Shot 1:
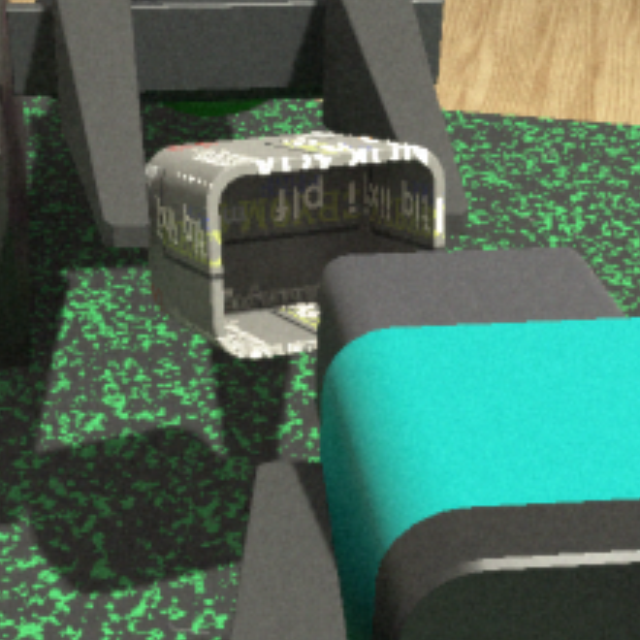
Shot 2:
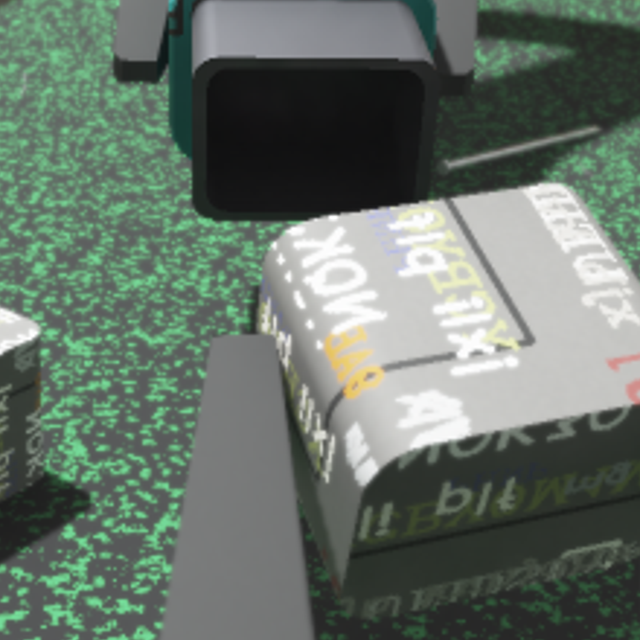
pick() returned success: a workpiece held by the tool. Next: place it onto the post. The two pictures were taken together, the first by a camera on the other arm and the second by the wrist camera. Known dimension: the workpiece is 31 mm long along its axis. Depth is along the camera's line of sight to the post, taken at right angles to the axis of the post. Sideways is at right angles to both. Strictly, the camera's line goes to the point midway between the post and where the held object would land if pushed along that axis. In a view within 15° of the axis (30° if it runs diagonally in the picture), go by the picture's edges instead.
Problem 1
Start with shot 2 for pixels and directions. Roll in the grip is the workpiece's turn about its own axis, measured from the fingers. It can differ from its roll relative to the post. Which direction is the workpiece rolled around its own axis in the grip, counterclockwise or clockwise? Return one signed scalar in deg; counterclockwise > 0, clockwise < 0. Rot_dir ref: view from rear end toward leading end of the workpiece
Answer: -2
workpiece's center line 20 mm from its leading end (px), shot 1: (279, 235)

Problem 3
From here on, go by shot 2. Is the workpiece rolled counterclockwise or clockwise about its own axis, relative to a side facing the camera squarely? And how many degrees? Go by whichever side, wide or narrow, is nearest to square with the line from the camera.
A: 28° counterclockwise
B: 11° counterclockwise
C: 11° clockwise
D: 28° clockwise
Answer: D

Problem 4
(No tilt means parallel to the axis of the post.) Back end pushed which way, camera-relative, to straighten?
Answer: Toward the camera.

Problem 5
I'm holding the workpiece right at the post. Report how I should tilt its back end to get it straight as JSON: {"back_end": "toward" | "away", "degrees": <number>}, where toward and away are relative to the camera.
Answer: {"back_end": "toward", "degrees": 18}
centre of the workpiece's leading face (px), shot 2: (413, 295)
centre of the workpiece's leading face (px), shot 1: (331, 253)

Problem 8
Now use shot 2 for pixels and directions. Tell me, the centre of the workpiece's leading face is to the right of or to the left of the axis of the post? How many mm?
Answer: 7.6 mm right

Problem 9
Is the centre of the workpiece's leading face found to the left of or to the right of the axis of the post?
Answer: right
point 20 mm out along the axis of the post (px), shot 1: (413, 269)
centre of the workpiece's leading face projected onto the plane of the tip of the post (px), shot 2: (378, 168)
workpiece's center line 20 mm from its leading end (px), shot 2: (484, 429)

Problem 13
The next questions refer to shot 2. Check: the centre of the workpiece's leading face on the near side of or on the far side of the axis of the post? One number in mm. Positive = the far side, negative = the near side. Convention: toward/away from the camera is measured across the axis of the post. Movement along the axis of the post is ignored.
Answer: 5.7

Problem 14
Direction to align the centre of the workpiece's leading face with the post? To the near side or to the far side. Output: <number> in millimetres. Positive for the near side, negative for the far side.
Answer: 5.7
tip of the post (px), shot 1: (447, 338)
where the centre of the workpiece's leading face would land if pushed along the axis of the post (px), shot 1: (373, 367)

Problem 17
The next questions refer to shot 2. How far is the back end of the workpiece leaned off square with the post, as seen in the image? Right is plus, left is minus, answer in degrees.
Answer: 11°

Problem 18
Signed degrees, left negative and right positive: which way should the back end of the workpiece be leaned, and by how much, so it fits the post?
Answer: -11°
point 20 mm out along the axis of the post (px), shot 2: (325, 211)
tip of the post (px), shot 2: (313, 142)
